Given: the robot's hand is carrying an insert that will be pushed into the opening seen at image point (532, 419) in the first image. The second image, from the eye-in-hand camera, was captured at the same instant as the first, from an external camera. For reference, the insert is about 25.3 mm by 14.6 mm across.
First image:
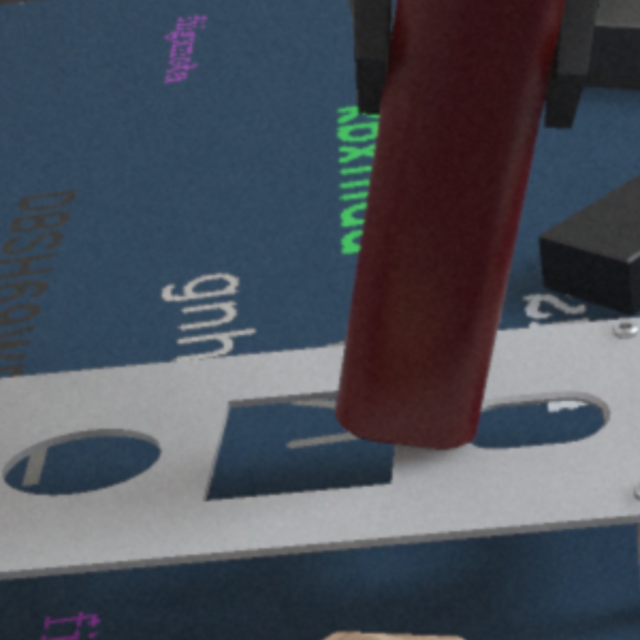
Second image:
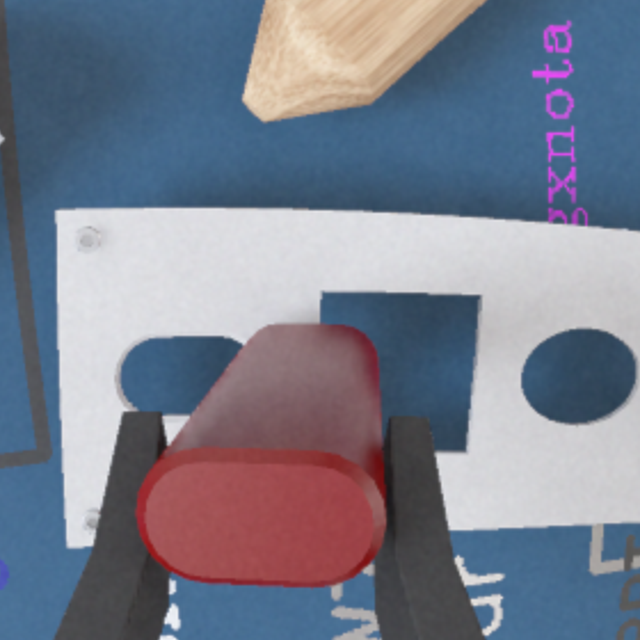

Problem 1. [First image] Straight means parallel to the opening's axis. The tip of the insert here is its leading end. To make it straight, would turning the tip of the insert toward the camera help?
Yes
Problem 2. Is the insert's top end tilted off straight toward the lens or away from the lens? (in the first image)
Toward the lens, 3 degrees.
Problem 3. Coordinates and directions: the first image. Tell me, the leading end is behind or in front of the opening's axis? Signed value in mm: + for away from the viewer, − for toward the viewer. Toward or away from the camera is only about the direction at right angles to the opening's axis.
-1.6
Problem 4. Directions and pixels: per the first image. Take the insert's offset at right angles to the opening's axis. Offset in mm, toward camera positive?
1.6 mm
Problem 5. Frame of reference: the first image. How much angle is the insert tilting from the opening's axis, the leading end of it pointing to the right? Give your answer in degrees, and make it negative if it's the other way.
-16
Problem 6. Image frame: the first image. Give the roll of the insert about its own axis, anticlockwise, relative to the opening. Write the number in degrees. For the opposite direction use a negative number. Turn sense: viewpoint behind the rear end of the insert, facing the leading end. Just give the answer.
+1
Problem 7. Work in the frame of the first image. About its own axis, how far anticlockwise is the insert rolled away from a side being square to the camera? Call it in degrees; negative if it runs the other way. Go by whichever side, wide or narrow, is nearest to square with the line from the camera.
+5
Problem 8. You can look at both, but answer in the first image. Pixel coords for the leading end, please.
(405, 425)
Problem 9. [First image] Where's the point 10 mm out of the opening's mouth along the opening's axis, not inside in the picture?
(526, 371)
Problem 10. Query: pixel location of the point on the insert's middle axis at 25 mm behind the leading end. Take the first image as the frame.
(426, 304)
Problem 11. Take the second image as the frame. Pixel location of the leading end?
(310, 361)
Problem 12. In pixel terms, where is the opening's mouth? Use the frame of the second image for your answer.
(189, 377)
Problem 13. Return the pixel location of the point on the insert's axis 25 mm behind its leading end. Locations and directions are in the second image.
(301, 389)
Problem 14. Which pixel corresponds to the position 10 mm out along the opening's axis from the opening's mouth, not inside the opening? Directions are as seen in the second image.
(195, 389)
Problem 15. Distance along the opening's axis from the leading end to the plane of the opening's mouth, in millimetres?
3.3 mm
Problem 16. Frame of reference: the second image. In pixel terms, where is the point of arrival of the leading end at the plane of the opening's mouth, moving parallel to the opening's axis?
(306, 357)
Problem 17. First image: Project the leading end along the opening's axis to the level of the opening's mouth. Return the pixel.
(407, 441)
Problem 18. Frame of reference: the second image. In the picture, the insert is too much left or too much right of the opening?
Too much right
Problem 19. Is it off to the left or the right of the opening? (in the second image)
right
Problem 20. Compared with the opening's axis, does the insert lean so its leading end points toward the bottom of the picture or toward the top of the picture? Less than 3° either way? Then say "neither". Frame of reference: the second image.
neither
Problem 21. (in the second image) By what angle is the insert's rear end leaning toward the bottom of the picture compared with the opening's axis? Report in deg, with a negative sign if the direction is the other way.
-2
